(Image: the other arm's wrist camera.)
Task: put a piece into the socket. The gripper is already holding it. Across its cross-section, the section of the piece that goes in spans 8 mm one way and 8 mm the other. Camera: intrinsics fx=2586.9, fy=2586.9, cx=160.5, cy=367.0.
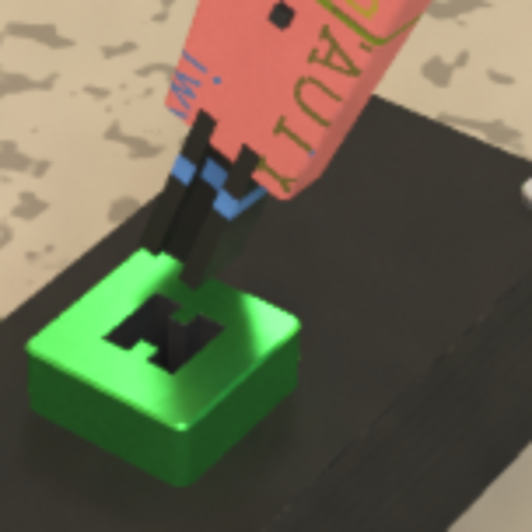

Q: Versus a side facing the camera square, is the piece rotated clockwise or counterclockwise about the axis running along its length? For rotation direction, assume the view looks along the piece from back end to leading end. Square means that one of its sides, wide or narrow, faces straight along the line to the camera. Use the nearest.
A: clockwise

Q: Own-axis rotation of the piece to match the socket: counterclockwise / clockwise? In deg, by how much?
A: 0°

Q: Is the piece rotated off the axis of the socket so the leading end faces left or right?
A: left

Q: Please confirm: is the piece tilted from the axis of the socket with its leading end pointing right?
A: no

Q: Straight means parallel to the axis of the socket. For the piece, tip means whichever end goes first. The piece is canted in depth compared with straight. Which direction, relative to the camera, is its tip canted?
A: Away from the camera

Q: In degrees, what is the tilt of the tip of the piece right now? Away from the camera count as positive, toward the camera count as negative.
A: +7°

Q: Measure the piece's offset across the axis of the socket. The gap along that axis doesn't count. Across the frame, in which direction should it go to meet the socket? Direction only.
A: left

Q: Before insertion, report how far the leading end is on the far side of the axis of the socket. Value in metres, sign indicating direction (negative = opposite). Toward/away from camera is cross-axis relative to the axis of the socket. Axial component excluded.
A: 0.0105
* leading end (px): (187, 252)
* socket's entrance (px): (163, 332)
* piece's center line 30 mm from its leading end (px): (285, 49)
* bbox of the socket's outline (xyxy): [105, 296, 222, 370]
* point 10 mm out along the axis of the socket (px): (163, 257)
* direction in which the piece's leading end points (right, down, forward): [-0.31, 0.62, 0.72]
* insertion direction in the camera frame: [0.00, 0.74, 0.67]
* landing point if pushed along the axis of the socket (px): (187, 267)
